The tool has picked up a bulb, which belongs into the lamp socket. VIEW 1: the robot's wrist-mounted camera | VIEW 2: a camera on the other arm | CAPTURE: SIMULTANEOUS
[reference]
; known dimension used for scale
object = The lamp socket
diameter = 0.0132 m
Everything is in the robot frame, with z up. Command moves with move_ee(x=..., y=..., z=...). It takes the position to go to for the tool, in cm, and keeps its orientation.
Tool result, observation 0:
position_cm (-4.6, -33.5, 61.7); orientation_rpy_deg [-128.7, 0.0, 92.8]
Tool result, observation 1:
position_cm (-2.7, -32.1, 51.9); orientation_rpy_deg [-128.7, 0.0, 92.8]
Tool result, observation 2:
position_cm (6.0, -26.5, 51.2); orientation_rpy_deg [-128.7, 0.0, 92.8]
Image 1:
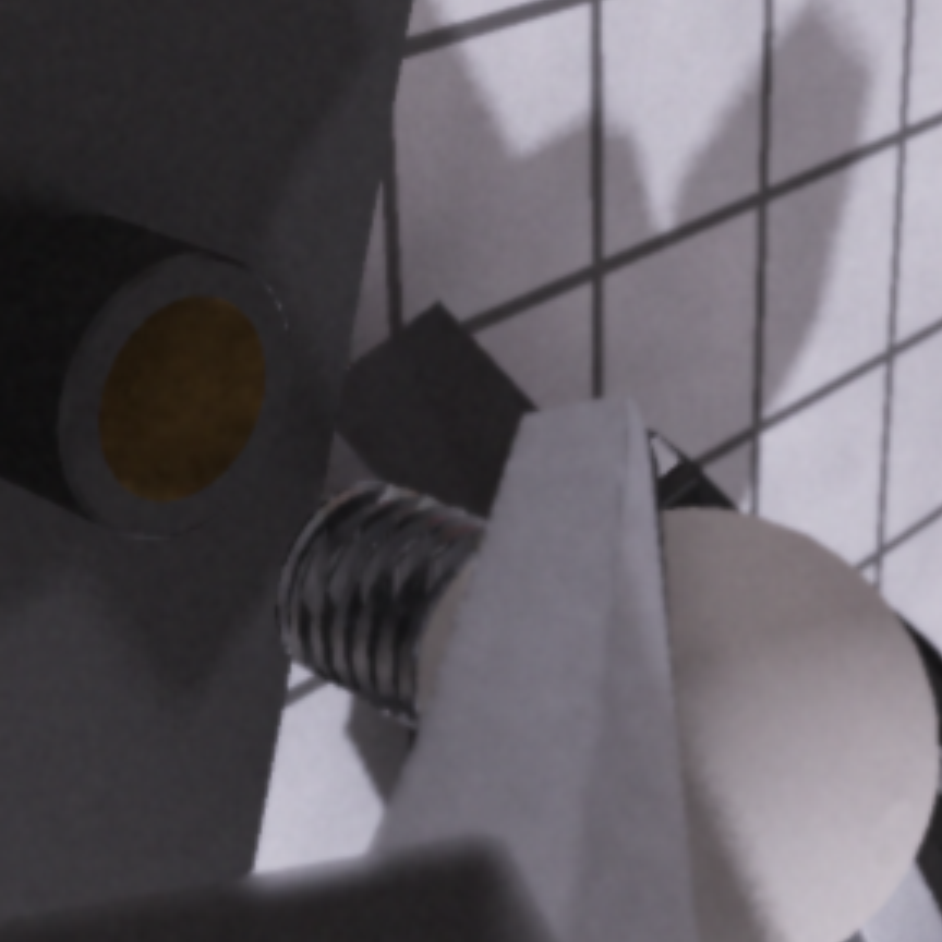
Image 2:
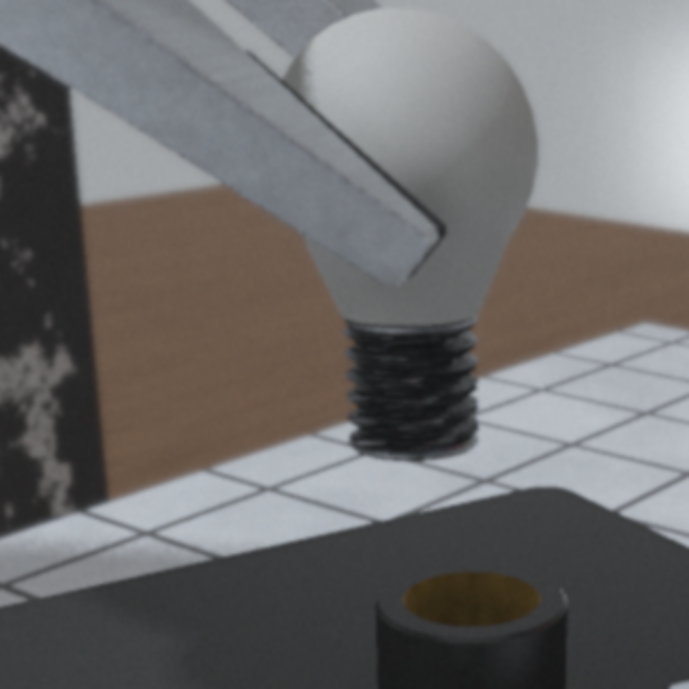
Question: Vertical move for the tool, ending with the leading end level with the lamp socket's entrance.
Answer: move_ee(x=6.0, y=-26.5, z=49.6)
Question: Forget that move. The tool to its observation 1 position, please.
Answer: move_ee(x=-2.7, y=-32.1, z=51.9)
